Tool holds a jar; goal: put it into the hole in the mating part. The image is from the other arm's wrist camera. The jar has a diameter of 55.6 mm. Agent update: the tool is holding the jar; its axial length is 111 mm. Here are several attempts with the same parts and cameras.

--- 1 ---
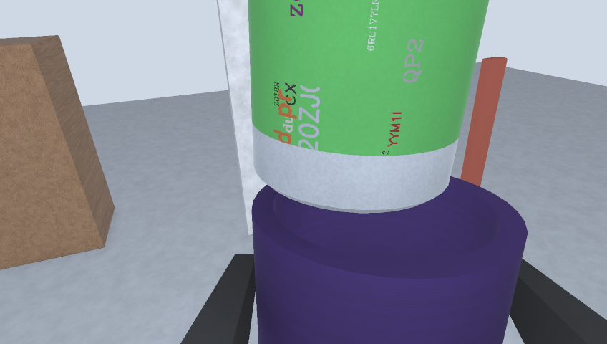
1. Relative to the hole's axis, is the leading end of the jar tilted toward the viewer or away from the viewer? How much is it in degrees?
5° away

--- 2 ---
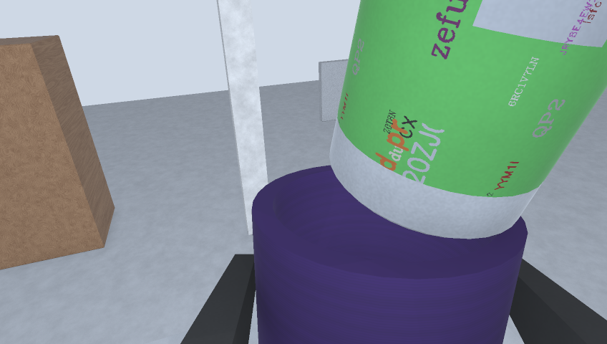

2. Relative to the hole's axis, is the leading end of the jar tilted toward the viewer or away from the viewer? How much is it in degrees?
15° away

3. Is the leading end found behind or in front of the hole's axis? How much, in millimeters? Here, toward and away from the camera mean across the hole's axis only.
4.3 mm behind
